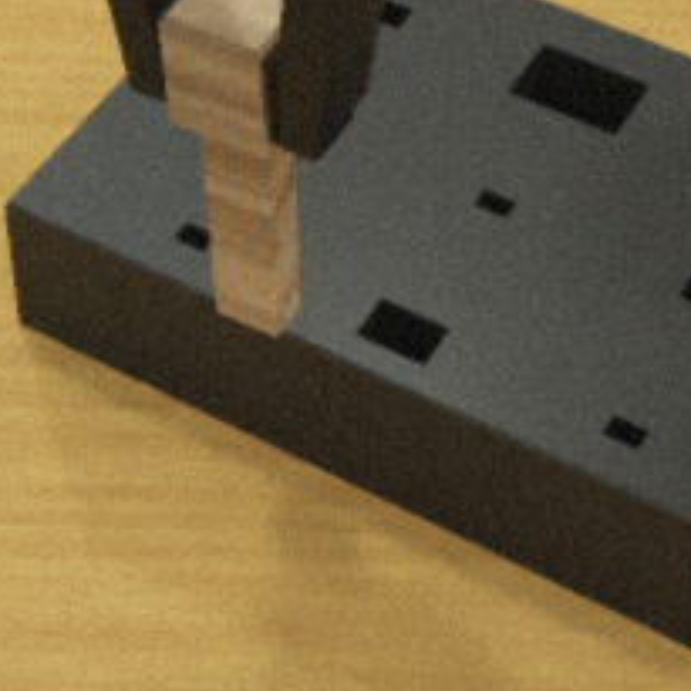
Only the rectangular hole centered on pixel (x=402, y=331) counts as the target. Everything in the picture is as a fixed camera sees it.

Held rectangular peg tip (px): (258, 308)
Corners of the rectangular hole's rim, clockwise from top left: (382, 298), (449, 328), (423, 364), (355, 333)
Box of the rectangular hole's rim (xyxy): [355, 298, 449, 364]
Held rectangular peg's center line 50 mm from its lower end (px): (246, 109)
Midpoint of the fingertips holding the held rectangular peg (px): (248, 89)
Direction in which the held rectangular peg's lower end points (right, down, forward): [0.06, 0.52, 0.85]
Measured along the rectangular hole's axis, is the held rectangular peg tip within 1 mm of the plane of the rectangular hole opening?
No
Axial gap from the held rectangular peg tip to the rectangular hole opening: 8.0 mm
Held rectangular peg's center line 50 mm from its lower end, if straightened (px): (266, 102)
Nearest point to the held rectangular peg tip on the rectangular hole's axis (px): (406, 302)
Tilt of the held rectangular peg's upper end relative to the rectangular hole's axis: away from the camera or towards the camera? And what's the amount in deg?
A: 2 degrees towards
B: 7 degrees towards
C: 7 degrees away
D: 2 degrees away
A
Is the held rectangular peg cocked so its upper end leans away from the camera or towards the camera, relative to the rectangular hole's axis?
Towards
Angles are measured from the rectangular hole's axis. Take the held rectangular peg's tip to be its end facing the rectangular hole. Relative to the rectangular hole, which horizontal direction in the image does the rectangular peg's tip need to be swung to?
Left
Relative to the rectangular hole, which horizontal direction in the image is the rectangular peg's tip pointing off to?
Right
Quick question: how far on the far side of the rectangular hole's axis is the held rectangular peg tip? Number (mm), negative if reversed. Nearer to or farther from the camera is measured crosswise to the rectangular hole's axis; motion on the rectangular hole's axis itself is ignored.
-4.3
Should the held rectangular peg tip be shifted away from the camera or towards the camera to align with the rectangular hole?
Away
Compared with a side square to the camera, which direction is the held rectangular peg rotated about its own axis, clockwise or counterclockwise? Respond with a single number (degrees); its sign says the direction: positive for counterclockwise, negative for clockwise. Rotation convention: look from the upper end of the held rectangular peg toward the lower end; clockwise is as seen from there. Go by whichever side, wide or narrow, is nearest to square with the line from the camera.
-33
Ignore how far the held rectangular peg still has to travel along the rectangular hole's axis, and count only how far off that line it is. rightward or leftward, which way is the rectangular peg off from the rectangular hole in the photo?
leftward
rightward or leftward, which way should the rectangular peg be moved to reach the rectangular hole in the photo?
rightward
